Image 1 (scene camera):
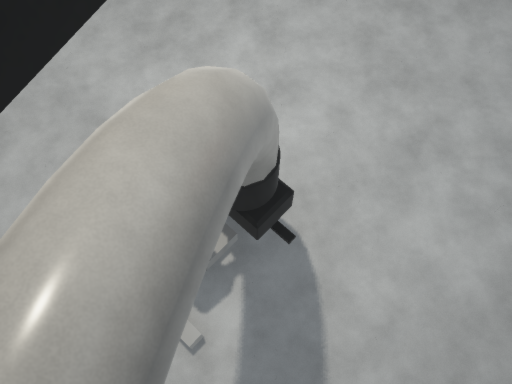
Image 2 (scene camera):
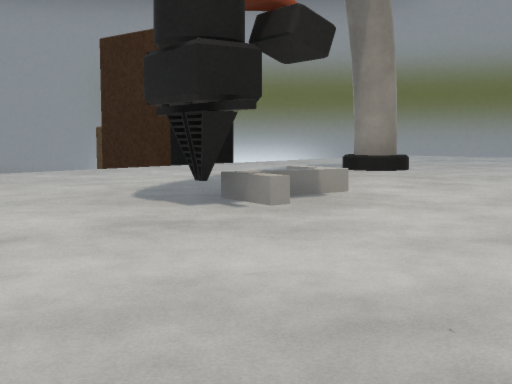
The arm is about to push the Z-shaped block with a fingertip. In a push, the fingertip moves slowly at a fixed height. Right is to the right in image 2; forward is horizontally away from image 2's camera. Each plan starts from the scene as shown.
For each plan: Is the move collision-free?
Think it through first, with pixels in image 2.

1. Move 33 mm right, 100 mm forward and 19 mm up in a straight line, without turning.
Path of the gripper's tip: [201, 180] to [250, 150]
Height above the table: 14 mm to 33 mm
Nothing is in the way.
Answer: Yes.

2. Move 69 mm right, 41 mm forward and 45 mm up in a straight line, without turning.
Path of the gripper's tip: [201, 180] to [297, 117]
Height above the table: 14 mm to 58 mm
Nothing is in the way.
Answer: Yes.

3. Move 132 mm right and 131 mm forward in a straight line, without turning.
Path of the gripper's tip: [201, 180] to [358, 170]
Height above the table: 14 mm to 14 mm
After 18 mm, a finger hits the Z-shaped block at [225, 172].
Answer: No.

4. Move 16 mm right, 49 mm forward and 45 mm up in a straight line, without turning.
Path of the gripper's tip: [201, 180] to [227, 118]
Height above the table: 14 mm to 58 mm
Nothing is in the way.
Answer: Yes.
